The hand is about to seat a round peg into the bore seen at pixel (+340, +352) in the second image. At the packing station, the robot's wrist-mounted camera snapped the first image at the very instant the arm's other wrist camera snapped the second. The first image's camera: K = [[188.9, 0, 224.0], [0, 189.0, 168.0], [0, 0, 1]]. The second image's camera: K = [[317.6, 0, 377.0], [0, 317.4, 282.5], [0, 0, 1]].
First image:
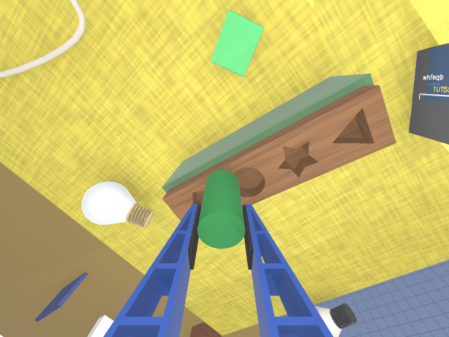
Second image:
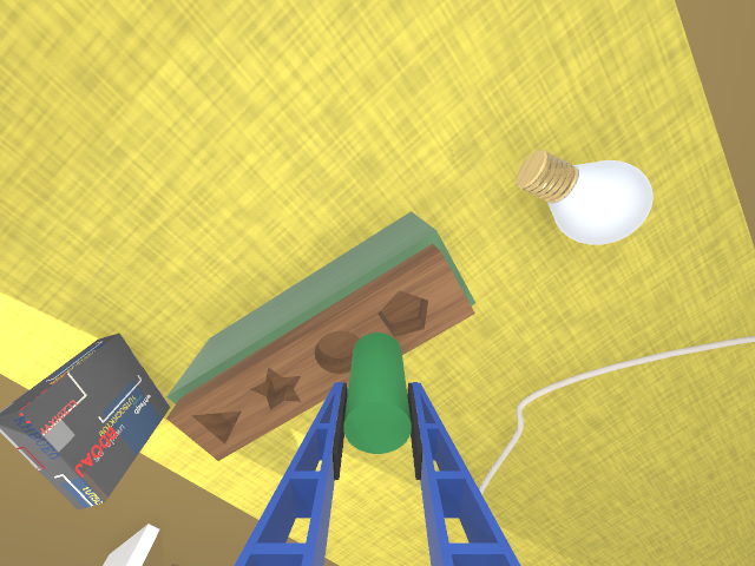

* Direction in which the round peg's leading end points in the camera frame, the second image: [0.00, -0.36, 0.93]
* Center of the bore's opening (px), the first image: (247, 182)
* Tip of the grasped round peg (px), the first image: (222, 184)
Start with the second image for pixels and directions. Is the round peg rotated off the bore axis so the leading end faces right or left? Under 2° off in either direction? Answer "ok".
Right
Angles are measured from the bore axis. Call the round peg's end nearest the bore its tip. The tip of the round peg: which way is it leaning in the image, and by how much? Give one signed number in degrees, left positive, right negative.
-6°
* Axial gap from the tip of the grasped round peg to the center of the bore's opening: 4 mm
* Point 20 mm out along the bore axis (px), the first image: (248, 196)
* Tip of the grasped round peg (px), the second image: (377, 354)
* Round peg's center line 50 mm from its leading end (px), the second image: (377, 426)
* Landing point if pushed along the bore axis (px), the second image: (376, 349)
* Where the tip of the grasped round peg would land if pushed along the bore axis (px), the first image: (222, 182)
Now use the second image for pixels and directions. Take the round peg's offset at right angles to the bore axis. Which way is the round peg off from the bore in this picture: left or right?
right
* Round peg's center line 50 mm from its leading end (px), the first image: (221, 229)
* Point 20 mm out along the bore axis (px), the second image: (339, 376)
